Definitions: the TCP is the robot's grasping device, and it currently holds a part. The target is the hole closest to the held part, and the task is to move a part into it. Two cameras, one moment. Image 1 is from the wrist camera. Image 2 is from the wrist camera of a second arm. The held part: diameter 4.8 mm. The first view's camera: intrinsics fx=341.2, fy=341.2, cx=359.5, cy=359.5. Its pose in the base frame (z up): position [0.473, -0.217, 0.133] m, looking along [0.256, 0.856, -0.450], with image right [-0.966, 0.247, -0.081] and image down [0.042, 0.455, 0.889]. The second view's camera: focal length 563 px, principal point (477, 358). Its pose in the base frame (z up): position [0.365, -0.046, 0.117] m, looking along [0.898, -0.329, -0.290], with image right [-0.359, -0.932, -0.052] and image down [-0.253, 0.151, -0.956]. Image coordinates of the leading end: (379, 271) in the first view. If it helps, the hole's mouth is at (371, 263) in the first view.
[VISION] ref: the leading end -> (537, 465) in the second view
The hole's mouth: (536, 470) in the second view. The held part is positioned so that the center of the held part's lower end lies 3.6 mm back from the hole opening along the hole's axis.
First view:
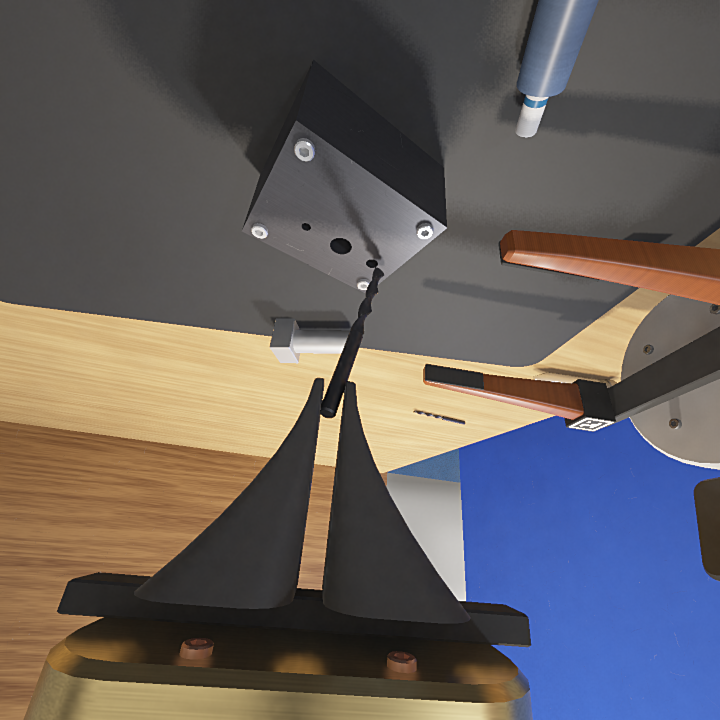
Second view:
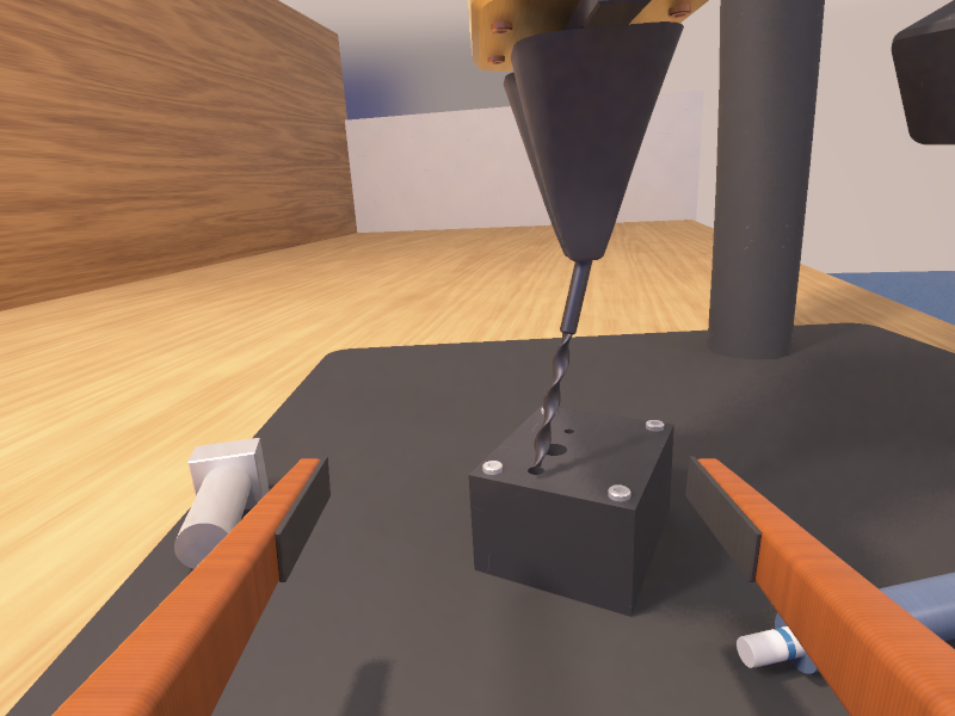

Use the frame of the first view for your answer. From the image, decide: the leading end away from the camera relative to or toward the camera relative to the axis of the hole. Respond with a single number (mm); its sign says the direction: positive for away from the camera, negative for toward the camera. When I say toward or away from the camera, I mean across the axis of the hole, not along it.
0.2
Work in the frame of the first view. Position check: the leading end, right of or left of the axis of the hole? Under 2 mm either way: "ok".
Right
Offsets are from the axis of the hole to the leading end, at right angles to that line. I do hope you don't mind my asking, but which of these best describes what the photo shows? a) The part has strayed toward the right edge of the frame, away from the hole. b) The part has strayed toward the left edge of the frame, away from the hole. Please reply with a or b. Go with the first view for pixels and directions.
a
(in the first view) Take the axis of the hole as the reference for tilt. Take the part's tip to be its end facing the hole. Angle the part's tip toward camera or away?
toward
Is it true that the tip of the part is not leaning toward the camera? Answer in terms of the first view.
Yes
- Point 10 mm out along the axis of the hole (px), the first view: (370, 282)
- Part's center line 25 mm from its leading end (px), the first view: (365, 308)
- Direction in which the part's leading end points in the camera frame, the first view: [0.23, -0.71, 0.67]
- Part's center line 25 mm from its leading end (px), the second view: (556, 382)
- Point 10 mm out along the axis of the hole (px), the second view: (535, 440)
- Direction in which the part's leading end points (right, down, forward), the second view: [-0.21, 0.97, 0.10]
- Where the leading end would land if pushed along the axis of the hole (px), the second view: (537, 476)
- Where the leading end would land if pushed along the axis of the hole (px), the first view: (380, 264)
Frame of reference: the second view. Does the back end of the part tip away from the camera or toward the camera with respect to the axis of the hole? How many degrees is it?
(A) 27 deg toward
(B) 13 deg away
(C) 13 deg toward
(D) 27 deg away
B
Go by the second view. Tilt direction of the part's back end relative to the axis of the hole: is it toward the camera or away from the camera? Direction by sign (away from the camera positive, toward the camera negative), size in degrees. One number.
13
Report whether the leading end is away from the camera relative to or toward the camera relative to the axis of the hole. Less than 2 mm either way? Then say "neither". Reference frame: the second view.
Toward
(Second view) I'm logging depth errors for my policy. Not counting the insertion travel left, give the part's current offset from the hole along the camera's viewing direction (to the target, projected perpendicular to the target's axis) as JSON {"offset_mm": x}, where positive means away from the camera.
{"offset_mm": -3.3}
